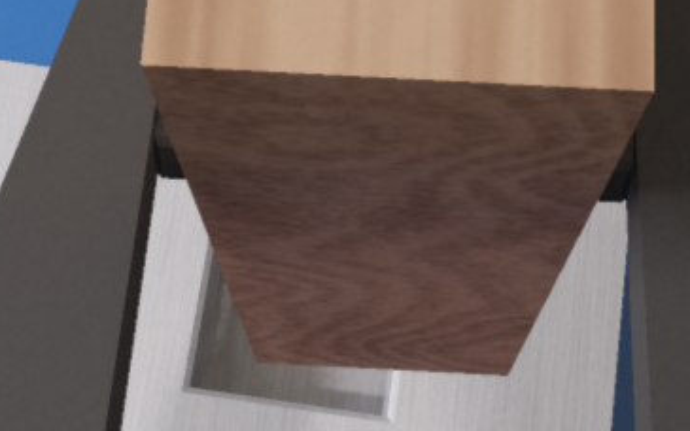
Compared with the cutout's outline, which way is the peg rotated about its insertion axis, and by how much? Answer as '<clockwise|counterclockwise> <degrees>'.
counterclockwise 4.9

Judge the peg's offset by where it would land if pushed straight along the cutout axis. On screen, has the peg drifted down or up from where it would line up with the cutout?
Down

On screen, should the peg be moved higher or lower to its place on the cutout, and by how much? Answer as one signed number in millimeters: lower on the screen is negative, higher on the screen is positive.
+3.8 mm

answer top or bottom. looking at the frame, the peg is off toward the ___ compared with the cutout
bottom

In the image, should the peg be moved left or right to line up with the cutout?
Left

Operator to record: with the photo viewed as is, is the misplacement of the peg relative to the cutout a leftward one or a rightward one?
Rightward

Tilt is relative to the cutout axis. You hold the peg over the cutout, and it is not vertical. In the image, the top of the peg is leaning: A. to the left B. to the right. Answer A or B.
A

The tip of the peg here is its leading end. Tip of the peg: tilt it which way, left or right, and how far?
2.2° to the left
